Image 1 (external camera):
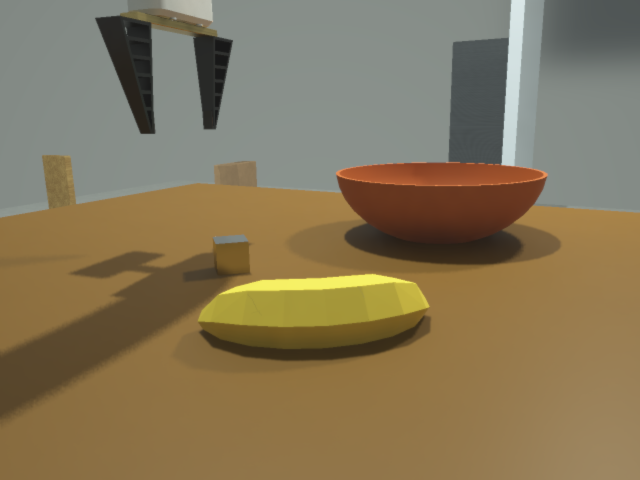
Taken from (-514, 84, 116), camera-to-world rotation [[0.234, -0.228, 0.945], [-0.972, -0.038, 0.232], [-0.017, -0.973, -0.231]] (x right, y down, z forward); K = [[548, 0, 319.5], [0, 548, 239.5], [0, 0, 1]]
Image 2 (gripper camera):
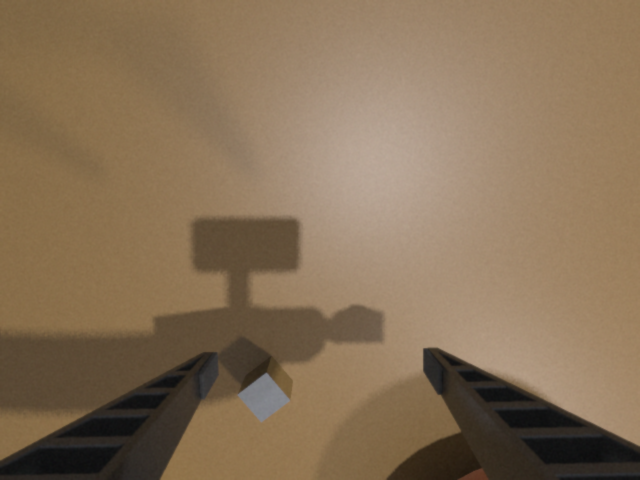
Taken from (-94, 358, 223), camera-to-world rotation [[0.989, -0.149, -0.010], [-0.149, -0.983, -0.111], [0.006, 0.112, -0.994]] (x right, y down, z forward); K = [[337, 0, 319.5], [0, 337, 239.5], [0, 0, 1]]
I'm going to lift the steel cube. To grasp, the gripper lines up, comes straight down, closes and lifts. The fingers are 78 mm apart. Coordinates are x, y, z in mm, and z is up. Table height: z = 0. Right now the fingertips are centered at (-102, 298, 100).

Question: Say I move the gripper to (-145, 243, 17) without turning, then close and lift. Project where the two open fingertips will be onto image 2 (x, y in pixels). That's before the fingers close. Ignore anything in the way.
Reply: (207, 391) and (328, 388)

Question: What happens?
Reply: It's held firmly, and lifts cleanly.

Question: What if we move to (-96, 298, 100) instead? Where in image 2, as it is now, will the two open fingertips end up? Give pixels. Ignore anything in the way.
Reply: (235, 360) and (439, 356)

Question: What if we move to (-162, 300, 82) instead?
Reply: (95, 358) and (274, 354)

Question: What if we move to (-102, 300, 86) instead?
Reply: (227, 343) and (411, 340)

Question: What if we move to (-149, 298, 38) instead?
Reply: (170, 322) and (307, 320)
